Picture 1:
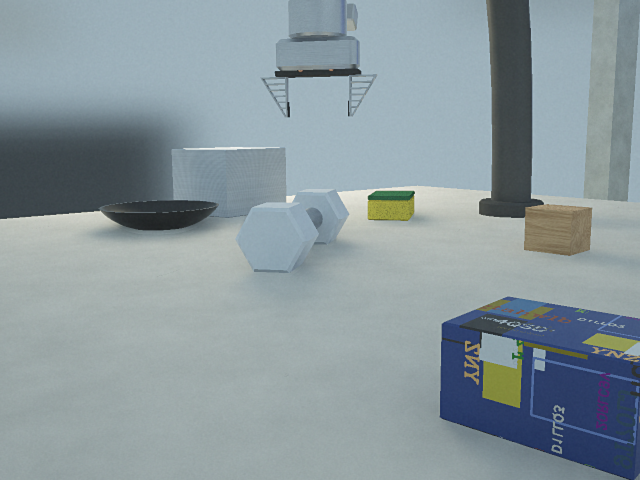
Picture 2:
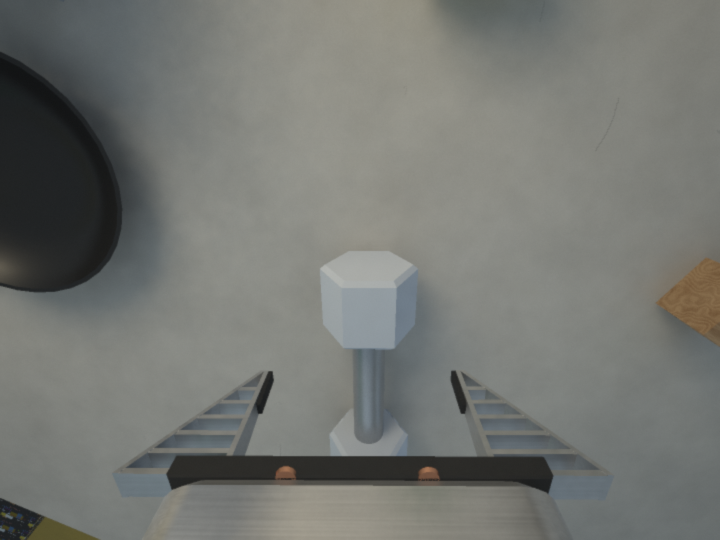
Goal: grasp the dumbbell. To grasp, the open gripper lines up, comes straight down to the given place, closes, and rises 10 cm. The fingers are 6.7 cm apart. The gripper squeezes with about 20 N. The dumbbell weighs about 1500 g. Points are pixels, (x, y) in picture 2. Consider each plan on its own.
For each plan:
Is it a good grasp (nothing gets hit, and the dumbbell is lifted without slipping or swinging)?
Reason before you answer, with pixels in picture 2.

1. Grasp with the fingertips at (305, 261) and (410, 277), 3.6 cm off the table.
Way in: a finger hits the dumbbell at (410, 281).
Answer: No

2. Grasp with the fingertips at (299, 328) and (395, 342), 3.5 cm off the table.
Way in: clear.
The fingers overlap it by 1.8 cm from their tips.
They meet a corner or a slope.
That's too steep for friction to hold.
Answer: No
